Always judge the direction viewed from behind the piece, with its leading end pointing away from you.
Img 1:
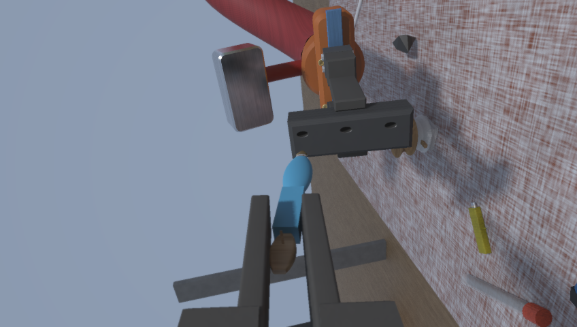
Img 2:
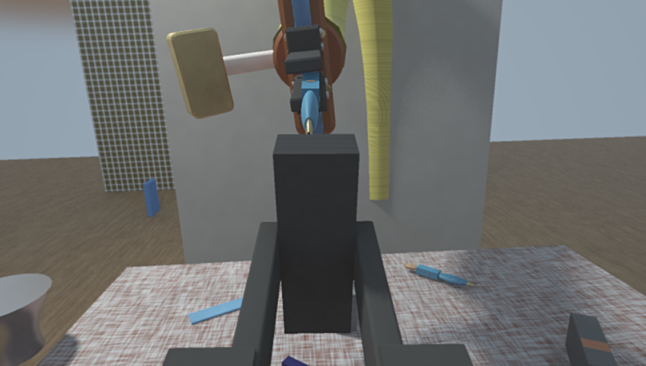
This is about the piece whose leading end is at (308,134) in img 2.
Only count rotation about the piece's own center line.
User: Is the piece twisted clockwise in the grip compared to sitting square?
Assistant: No

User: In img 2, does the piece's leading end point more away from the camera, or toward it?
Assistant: Toward
